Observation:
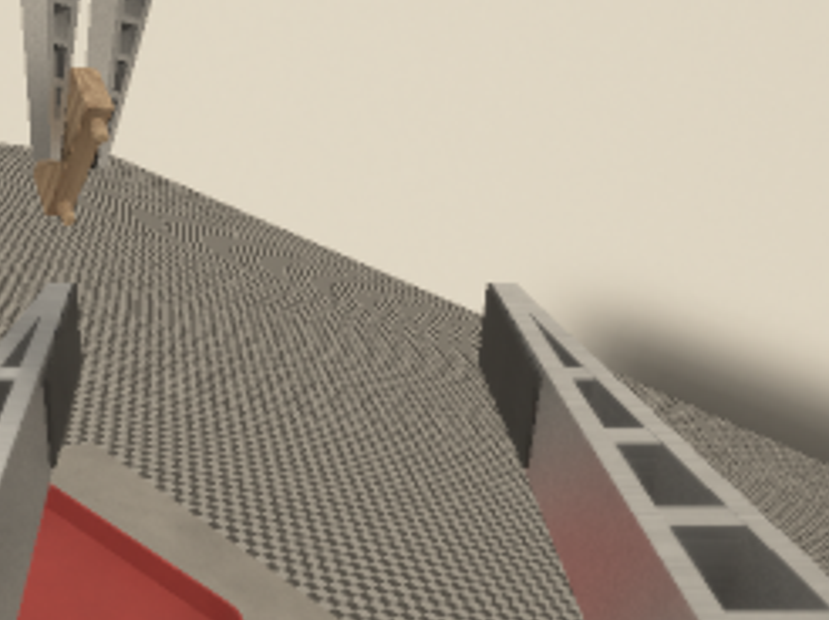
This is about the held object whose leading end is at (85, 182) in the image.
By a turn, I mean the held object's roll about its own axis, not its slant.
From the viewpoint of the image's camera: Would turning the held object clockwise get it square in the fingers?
Yes
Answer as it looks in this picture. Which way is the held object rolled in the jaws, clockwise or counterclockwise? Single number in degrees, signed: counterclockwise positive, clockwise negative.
9
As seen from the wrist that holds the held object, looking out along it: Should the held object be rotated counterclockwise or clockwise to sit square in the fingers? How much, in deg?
Counterclockwise, 9°
